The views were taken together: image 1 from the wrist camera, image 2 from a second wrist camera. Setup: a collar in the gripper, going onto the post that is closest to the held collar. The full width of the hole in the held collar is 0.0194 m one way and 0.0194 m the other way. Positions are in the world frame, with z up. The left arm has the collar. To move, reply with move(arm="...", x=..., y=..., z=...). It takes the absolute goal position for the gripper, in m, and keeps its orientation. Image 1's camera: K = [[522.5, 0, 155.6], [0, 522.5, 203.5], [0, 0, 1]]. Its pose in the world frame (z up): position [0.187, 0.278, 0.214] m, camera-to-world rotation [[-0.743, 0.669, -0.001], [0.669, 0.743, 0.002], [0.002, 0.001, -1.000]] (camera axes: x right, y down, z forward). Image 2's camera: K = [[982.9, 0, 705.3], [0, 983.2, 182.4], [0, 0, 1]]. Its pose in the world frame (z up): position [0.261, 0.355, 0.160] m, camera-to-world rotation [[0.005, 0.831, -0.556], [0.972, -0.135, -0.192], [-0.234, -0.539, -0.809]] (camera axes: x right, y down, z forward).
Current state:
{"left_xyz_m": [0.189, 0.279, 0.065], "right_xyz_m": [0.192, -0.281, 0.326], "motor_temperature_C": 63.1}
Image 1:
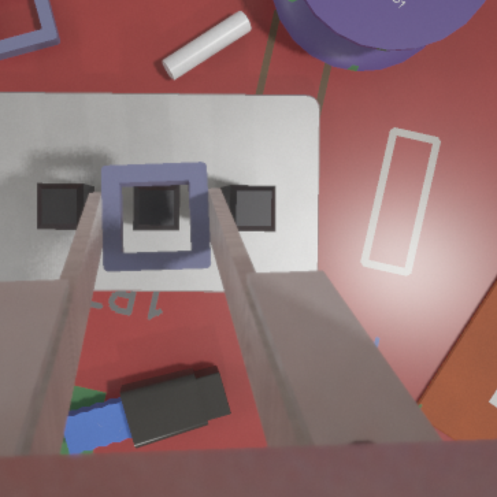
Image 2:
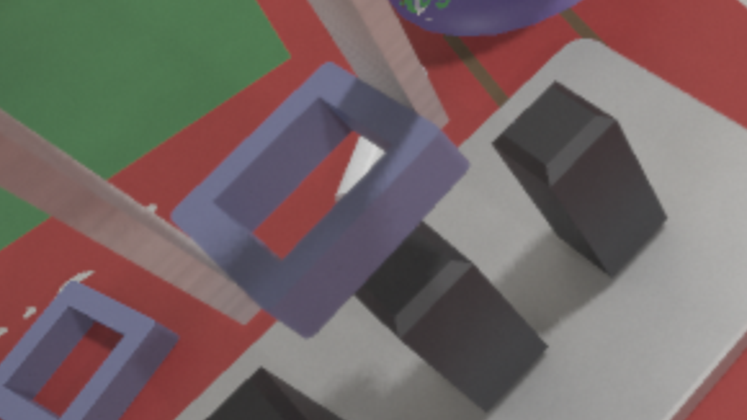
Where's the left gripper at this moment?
[0.189, 0.279, 0.065]

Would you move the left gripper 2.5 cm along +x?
move(arm="left", x=0.214, y=0.279, z=0.065)

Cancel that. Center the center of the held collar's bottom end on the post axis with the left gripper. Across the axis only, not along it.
move(arm="left", x=0.187, y=0.277, z=0.065)

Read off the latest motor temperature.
63.1 C
